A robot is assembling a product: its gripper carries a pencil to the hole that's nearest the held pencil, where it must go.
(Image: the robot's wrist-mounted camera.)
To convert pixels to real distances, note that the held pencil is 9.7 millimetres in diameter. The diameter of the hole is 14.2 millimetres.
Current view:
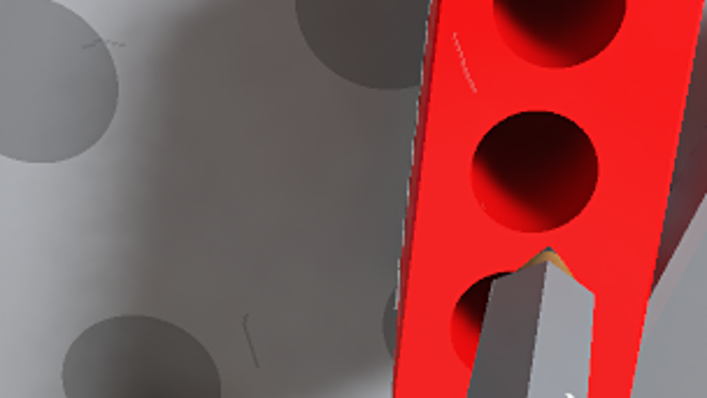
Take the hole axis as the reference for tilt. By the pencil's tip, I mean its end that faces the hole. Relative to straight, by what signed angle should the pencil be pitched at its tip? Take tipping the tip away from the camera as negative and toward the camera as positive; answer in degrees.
+2°
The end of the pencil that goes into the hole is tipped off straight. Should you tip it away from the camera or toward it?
toward
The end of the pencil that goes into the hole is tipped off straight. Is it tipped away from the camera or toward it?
away
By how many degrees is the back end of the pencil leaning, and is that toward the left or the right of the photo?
5°, toward the left.
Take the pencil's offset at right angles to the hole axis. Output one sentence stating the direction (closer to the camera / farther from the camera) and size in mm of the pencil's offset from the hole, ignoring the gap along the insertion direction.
The pencil is 4 mm closer to the camera.
